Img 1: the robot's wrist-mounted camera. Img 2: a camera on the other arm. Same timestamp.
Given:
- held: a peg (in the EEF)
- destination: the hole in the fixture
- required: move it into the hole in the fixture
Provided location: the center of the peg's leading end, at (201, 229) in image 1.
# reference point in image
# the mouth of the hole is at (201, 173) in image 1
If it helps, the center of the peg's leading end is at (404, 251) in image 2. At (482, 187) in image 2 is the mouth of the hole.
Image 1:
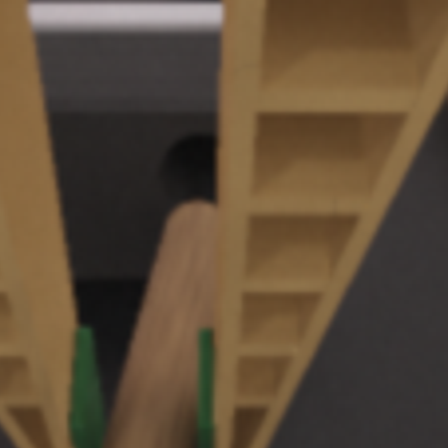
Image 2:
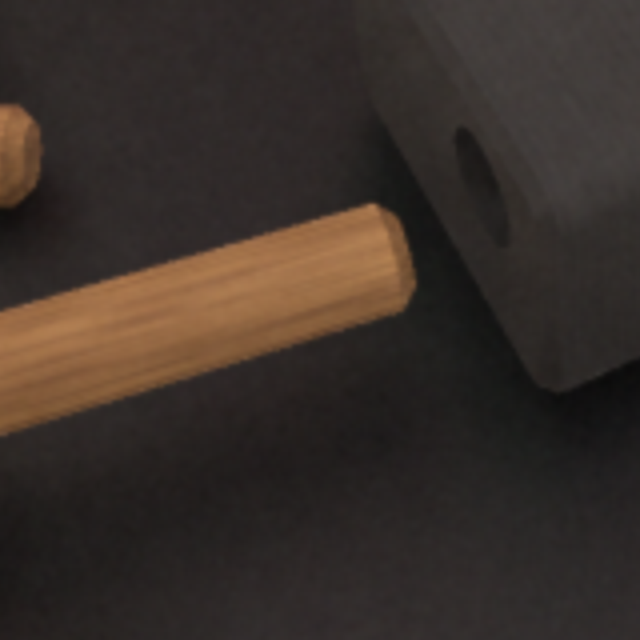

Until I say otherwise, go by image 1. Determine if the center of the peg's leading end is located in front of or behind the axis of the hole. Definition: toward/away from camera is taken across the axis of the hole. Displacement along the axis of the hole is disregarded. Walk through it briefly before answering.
Image 1: tip at (201, 229), hole at (201, 173)
Image 2: tip at (404, 251), hole at (482, 187)
Let g be the gap along the axis, d the offset away from image 1's camera, and s the offset to the right in image 1
s ≈ 0.0 mm
In image 1 it looks 9.4 mm out along the axis: 0.44 g + 0.9 d = 9.4
In image 2 it looks 10.6 mm out along the axis: 0.97 g + 0.19 d - 0.15 s = 10.6
Solving: g = 9.8 mm, d = 5.6 mm
Answer: Behind
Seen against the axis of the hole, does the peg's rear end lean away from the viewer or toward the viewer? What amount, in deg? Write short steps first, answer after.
Tip at (201, 229)
50 mm back along its center line: (158, 410)
If it were straight, that would be at (203, 410)
The difference has a component of 2.1 px away from the viewer
At about 5.46 px/mm, that's 2.1 / 5.46 = 0.4 mm
Its rear end leans asin(0.4 / 50) = 0° that way
Answer: 0°
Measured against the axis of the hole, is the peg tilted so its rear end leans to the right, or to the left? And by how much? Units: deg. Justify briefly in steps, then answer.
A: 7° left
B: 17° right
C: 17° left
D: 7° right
Tip at (201, 229)
50 mm back along its center line: (158, 410)
If it were straight, that would be at (203, 410)
The difference has a component of 45.1 px to the left
At about 7.0 px/mm, that's 45.1 / 7.0 = 6.4 mm
Its rear end leans asin(6.4 / 50) = 7° that way, so its tip points to the right
Answer: A
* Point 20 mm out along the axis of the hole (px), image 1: (201, 229)
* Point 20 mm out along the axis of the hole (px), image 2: (313, 255)
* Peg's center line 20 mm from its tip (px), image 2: (226, 305)
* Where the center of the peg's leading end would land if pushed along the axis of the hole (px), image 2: (484, 219)
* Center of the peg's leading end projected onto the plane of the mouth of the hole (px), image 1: (201, 202)
